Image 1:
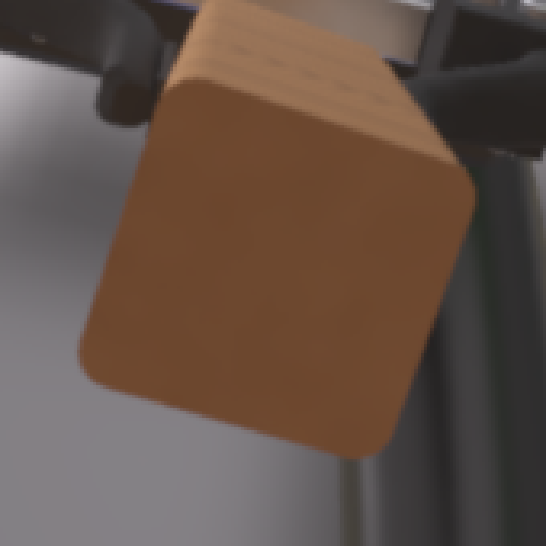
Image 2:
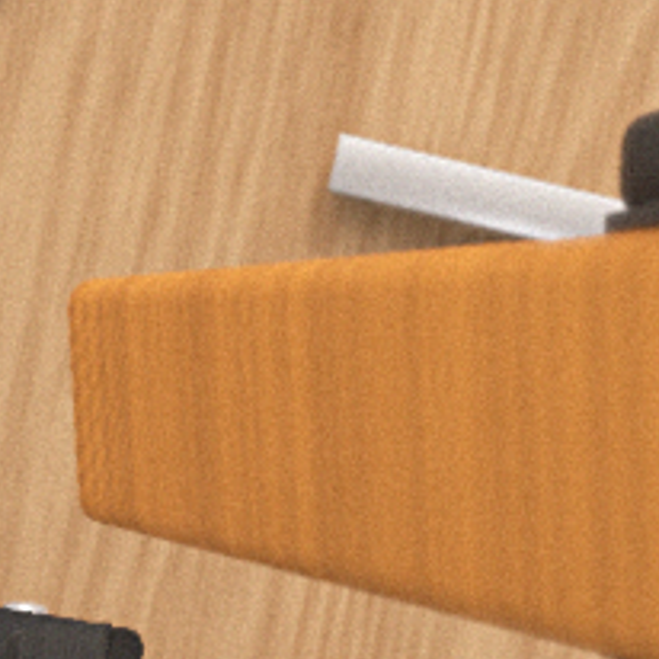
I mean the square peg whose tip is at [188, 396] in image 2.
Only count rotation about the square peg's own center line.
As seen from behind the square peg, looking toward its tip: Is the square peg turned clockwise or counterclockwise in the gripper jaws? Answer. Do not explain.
counterclockwise

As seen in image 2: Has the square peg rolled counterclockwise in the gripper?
yes

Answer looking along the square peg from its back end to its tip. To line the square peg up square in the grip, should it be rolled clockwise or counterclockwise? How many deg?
clockwise, 5°

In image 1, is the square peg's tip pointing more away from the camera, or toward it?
toward
